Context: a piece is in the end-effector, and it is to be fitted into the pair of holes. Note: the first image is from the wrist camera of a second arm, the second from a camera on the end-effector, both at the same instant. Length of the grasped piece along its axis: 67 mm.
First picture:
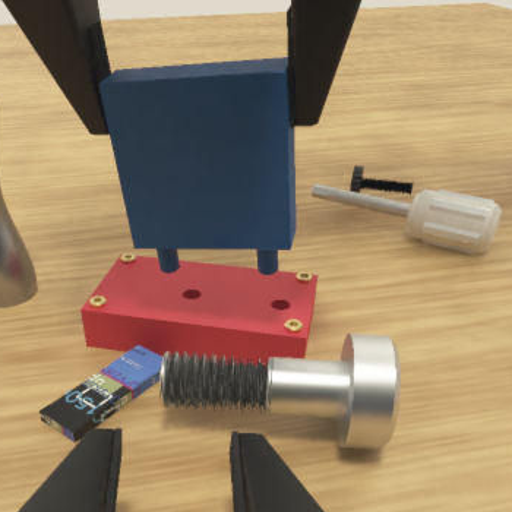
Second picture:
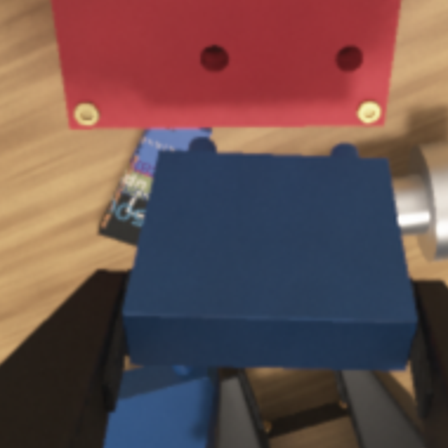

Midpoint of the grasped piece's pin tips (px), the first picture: (218, 269)
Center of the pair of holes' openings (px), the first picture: (235, 299)
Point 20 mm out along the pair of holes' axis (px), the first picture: (236, 255)
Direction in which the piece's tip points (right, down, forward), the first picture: [0.12, 0.74, 0.66]
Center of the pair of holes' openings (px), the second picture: (282, 59)
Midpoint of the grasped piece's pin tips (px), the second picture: (273, 150)
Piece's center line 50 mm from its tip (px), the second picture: (271, 282)
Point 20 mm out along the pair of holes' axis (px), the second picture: (290, 92)
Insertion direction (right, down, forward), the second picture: [-0.12, -0.60, 0.79]
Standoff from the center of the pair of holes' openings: 21.7 mm
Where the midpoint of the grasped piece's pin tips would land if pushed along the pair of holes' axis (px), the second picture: (266, 110)
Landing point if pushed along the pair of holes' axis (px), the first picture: (217, 319)

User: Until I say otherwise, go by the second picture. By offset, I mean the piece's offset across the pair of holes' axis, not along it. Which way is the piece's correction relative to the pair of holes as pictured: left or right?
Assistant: Right

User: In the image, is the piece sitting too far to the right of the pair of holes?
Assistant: No

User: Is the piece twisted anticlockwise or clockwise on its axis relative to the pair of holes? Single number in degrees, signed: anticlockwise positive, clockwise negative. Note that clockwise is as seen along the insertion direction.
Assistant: 0

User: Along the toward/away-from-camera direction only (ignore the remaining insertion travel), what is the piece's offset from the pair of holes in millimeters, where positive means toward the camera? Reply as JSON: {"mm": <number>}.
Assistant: {"mm": -14.6}

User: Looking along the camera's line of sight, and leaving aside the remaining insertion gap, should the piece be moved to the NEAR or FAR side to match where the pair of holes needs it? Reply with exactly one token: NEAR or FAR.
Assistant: NEAR

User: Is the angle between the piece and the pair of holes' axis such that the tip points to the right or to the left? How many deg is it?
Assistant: Right, 6°

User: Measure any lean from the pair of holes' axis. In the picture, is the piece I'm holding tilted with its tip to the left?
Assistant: No

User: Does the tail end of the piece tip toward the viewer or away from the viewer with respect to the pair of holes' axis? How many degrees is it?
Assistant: Away, 2°

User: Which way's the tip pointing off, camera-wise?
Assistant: Toward the camera.
